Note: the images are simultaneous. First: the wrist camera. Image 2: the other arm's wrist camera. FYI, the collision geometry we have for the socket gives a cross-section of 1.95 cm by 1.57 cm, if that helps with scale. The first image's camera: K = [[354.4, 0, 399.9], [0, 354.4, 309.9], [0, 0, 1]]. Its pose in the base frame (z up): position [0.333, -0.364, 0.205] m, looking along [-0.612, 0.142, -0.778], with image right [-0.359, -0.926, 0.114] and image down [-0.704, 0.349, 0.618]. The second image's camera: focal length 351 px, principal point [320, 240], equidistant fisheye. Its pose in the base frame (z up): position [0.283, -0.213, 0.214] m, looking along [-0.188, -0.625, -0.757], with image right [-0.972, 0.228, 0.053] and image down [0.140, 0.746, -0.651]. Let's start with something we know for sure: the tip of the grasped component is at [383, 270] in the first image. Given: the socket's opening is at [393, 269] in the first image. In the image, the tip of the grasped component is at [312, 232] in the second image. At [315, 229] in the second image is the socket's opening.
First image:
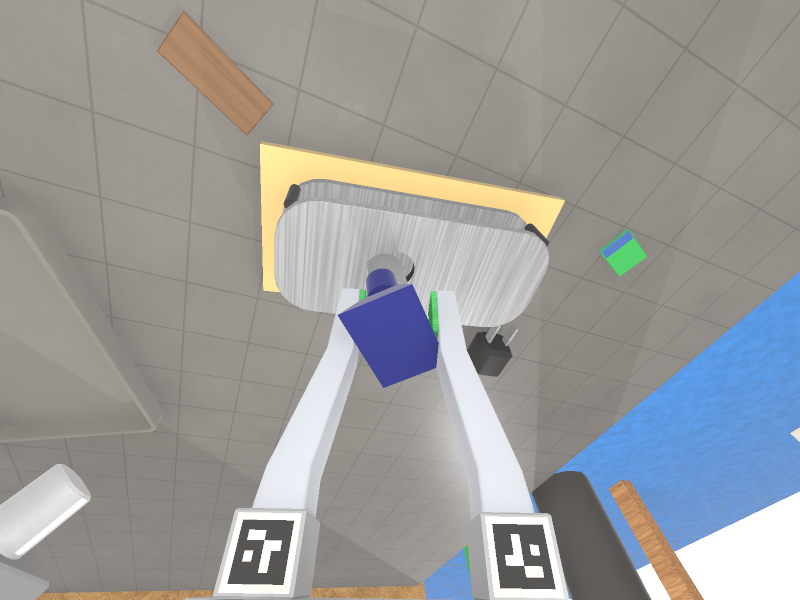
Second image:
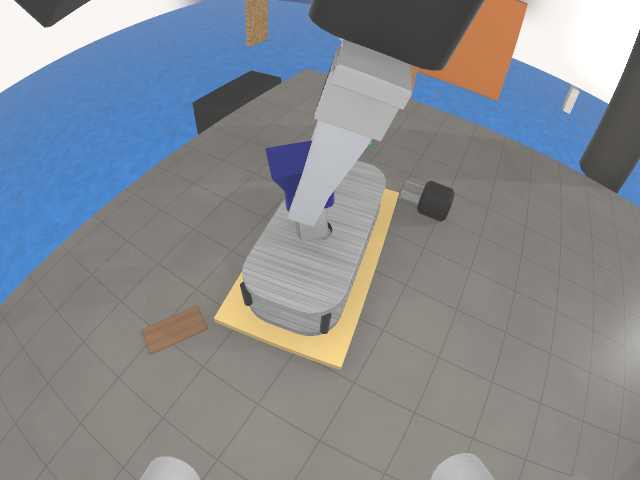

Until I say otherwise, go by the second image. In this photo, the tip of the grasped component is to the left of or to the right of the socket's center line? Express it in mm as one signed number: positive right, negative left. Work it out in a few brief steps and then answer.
Leading end at [312, 232], socket at [315, 229]
Gap along the axis ≈ 2.1 mm
Pushed straight in, it lands at [312, 235]
Its miss has a component of 3.0 px left
Scale that way ≈ 1.75 px/mm
Offset = 3.0 / 1.75 = 1.7 mm
Final answer: -1.7
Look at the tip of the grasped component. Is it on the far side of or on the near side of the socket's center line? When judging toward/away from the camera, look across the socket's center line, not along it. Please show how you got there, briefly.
The second image: leading end at [312, 232], socket at [315, 229]
The first image: leading end at [383, 270], socket at [393, 269]
Let g be the gap along the axis, d the offset away from the second image's camera, and s the offset to the right in the second image
s ≈ -1.7 mm
In the second image it looks -2.0 mm out along the axis: 0.68 g + 0.74 d = -2.0
In the first image it looks -4.6 mm across the axis (right is positive): 1.0 d - 0.04 s = -4.6
Solving: g = 2.1 mm, d = -4.7 mm
Final answer: near side
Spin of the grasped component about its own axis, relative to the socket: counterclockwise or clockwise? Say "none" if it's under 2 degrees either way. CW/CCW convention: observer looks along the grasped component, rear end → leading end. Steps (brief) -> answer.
Across its leading end, its midline runs from [297, 235] to [326, 229]
Matched to the socket, that would run from [298, 229] to [326, 236]
So it's rolled about 33° counterclockwise
Final answer: counterclockwise
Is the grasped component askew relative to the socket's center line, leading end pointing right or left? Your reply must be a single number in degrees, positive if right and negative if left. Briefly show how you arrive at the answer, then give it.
Leading end at [312, 232]
50 mm back along its center line: [307, 159]
If it were straight, that would be at [316, 160]
The difference has a component of 9.3 px left
At about 2.16 px/mm, that's 9.3 / 2.16 = 4.3 mm
Its rear end leans asin(4.3 / 50) = 5° that way, so its leading end points right
Final answer: 5
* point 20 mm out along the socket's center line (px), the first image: [398, 295]
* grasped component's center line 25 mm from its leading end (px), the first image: [388, 299]
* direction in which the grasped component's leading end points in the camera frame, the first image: [-0.12, -0.55, 0.83]
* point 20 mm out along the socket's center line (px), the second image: [317, 204]
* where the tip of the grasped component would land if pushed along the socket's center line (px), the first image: [383, 268]
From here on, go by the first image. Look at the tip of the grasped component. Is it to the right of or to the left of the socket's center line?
left
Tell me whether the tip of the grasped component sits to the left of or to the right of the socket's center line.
left
